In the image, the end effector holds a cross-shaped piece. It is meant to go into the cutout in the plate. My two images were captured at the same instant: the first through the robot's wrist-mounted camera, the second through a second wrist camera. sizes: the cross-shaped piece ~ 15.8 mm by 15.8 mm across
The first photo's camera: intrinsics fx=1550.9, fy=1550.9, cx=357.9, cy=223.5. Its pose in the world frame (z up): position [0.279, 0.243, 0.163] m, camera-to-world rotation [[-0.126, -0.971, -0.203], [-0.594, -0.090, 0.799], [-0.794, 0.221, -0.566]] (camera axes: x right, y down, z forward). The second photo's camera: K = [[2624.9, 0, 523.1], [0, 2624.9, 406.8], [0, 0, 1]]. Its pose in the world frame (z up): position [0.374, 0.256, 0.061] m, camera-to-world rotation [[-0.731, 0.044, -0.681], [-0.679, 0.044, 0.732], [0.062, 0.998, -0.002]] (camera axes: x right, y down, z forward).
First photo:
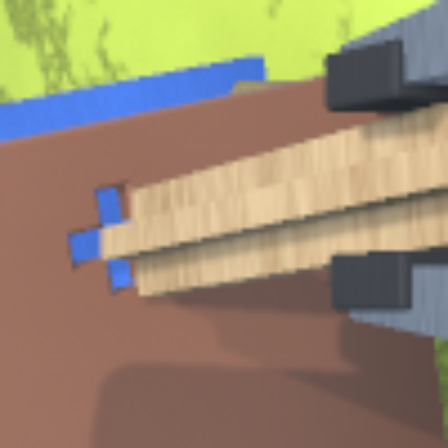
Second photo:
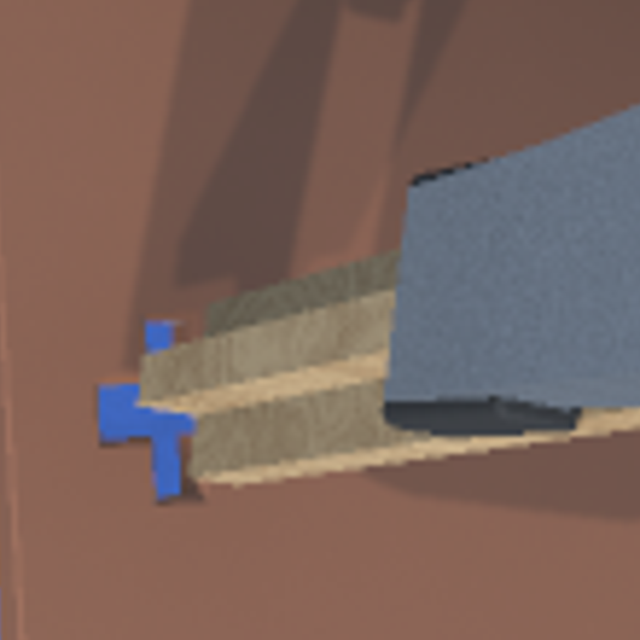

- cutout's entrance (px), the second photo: [177, 408]
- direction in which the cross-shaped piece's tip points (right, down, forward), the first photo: [-0.60, 0.12, 0.79]

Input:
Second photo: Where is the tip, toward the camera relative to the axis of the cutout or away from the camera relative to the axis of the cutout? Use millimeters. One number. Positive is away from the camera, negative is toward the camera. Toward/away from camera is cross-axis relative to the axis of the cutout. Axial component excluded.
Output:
0
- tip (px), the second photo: [221, 394]

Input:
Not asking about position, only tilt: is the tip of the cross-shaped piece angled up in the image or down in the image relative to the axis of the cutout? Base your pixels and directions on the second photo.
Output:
down

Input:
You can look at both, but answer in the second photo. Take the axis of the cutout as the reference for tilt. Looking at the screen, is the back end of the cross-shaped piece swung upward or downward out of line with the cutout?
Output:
upward

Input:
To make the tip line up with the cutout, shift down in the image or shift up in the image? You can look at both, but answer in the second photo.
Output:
down

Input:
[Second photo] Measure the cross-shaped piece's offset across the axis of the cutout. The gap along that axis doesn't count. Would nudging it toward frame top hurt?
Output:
Yes
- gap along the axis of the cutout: 7 mm
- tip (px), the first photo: [148, 243]
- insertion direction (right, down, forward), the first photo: [-0.59, -0.09, 0.80]
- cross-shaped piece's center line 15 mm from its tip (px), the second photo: [295, 378]
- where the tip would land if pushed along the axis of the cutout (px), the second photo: [177, 397]
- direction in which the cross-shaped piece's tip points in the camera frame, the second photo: [-0.51, 0.08, 0.85]

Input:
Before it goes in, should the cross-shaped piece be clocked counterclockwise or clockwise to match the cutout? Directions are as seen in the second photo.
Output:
counterclockwise

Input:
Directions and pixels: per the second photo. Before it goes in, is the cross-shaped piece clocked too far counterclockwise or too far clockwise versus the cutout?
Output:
clockwise
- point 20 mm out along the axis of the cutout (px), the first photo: [187, 253]

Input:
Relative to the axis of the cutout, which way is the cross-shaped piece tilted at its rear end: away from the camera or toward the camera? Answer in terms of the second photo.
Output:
toward

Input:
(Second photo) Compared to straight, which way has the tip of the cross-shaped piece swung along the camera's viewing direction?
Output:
Away from the camera
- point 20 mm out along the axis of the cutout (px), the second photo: [313, 398]
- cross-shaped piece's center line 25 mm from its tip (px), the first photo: [237, 223]
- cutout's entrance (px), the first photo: [121, 239]
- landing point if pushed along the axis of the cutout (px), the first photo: [126, 239]

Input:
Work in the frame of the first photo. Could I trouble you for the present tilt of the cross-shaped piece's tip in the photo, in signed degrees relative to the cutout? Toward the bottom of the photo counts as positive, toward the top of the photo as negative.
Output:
+12°

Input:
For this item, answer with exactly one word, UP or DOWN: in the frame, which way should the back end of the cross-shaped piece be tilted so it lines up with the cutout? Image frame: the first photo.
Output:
DOWN
